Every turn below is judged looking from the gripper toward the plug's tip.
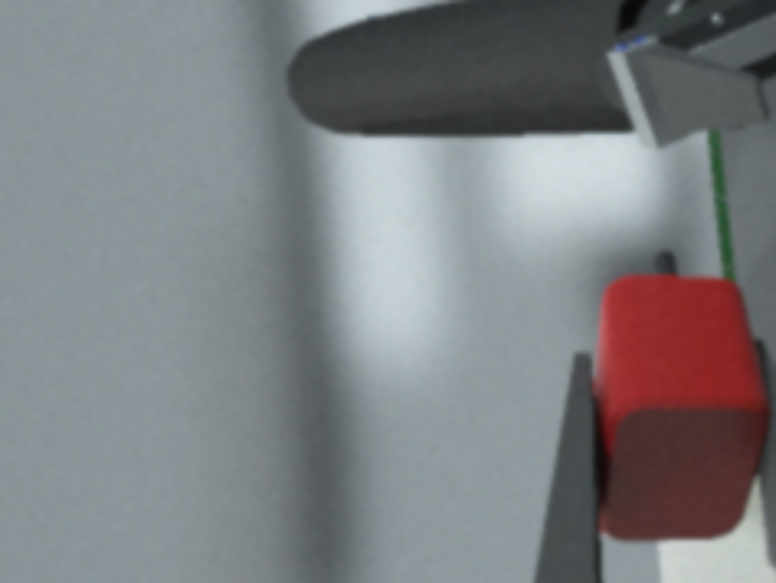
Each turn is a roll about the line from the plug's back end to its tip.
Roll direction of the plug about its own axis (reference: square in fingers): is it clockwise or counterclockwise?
Clockwise
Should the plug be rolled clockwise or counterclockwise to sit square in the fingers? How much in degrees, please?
Counterclockwise, 7.3°
